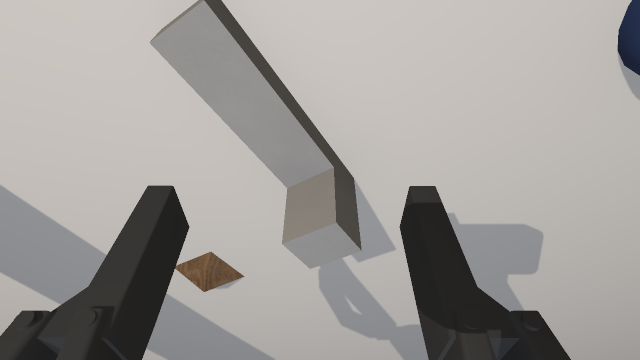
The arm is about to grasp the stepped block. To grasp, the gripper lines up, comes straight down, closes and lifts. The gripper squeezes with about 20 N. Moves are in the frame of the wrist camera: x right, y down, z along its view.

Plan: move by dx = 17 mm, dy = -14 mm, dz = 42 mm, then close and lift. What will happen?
It slips out as the fingers close.
